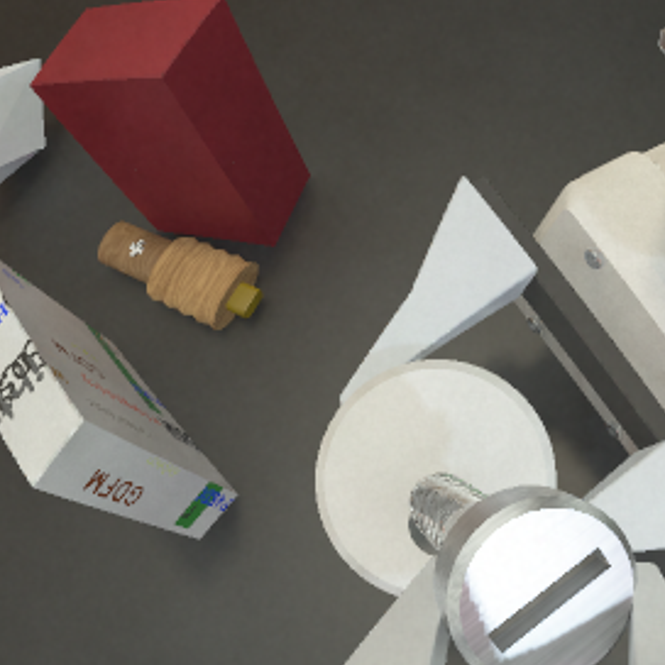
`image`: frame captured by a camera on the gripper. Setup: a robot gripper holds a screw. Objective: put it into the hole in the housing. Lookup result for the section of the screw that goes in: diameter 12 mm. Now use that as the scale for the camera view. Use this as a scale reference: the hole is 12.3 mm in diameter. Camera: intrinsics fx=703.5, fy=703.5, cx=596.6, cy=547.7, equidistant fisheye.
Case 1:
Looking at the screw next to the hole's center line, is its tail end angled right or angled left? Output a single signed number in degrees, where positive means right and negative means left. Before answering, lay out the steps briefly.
Tip at (439, 503)
50 mm back along its center line: (526, 579)
If it were straight, that would be at (425, 523)
The difference has a component of 100.0 px right
At about 8.51 px/mm, that's 100.0 / 8.51 = 11.8 mm
Its tail end leans asin(11.8 / 50) = 14° that way, so its tip points left
So: +14

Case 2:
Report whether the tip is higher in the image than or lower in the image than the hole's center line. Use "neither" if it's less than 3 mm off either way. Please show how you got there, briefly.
Tip at (439, 503), hole at (440, 524)
Gap along the axis ≈ 2.0 mm
Pushed straight in, it lands at (440, 503)
Its miss has a component of 21.5 px up in the image
Scale that way ≈ 5.31 px/mm
Offset = 21.5 / 5.31 = 4.0 mm
So: Higher

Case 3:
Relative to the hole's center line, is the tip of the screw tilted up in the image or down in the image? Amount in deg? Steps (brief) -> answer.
Tip at (439, 503)
50 mm back along its center line: (526, 579)
If it were straight, that would be at (425, 523)
The difference has a component of 60.2 px down in the image
At about 8.5 px/mm, that's 60.2 / 8.5 = 7.1 mm
Its tail end leans asin(7.1 / 50) = 8° that way, so its tip points up in the image
So: 8° up

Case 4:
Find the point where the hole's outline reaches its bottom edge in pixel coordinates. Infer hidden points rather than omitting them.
(441, 556)

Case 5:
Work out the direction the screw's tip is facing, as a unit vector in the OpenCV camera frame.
[-0.41, -0.24, 0.88]

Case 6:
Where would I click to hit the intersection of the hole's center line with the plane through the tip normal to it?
(440, 525)
